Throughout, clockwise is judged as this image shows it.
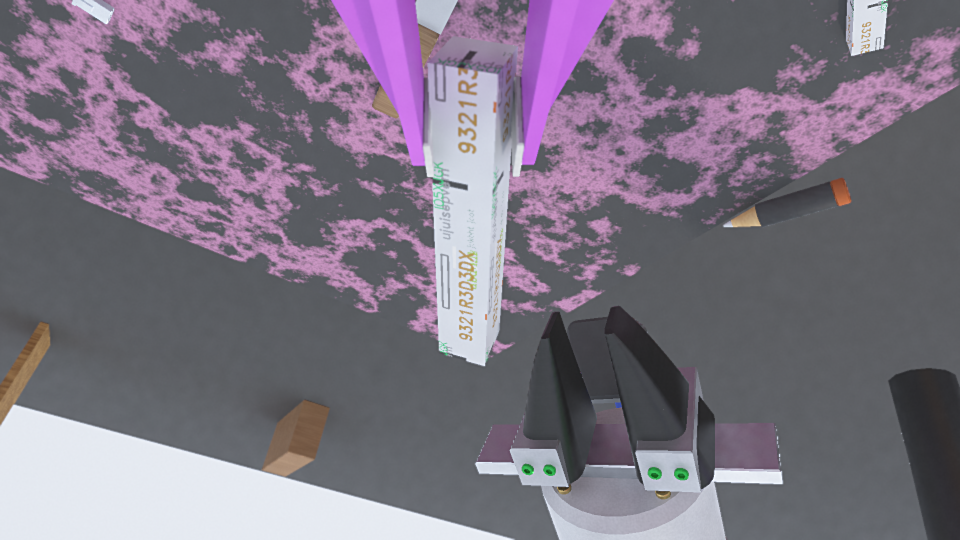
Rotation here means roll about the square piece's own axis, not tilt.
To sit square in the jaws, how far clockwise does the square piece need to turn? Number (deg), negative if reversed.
-20
